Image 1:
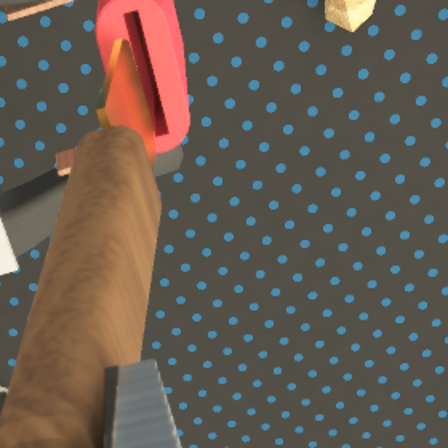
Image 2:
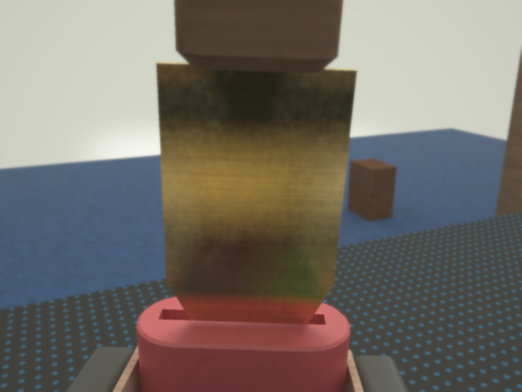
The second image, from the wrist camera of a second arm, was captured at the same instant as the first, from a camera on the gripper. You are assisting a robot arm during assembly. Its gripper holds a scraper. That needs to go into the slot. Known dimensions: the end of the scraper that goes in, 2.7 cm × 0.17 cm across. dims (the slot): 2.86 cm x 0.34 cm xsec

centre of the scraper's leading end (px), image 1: [139, 84]
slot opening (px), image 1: [147, 75]
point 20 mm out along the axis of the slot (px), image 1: [147, 111]
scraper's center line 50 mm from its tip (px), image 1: [116, 193]
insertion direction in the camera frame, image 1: [0.02, -0.63, 0.78]
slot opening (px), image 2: [242, 316]
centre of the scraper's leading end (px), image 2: [248, 320]
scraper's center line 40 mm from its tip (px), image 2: [256, 81]
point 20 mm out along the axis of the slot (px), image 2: [243, 207]
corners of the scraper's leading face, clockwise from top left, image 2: [191, 317], [306, 321], [307, 324], [190, 320]
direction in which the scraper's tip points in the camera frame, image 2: [-0.04, 0.92, 0.39]
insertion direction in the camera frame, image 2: [-0.02, 0.95, 0.31]
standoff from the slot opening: 1 mm
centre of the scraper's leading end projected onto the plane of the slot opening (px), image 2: [248, 323]
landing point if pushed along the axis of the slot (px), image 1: [139, 83]
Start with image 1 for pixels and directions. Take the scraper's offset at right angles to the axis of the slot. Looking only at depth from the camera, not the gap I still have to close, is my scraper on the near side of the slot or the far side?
It's on the far side.
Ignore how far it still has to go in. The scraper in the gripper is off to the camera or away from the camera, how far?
Away from the camera, 2 mm.
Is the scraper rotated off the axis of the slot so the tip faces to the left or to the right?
right
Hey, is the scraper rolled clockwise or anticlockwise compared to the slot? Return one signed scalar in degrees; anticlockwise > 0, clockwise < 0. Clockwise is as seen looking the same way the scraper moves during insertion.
1
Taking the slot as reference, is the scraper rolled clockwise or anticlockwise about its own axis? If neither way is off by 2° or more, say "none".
none
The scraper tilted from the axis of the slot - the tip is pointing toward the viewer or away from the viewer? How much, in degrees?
toward, 2°
